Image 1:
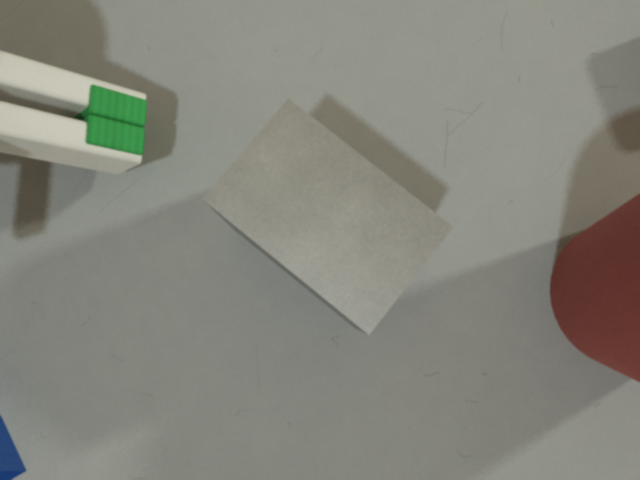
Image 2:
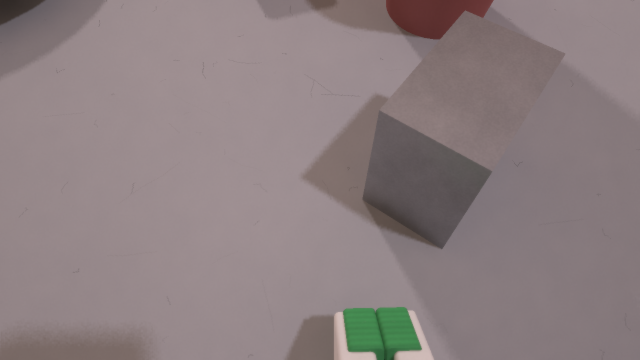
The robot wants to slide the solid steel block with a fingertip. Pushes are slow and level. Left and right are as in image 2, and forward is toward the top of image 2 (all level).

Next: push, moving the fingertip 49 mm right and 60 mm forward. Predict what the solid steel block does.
It slides, and turns counterclockwise by about 40° (seen from above).

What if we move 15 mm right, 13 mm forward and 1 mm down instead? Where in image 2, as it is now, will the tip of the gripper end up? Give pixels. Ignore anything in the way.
(413, 302)

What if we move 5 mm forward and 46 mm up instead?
(394, 283)

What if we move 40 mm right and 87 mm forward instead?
(453, 133)
